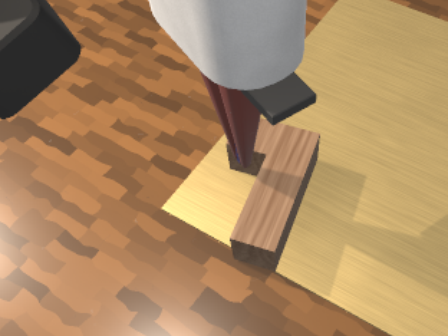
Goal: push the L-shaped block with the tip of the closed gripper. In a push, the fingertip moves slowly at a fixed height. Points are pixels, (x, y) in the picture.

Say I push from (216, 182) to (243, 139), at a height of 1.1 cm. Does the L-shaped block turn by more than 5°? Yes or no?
Yes
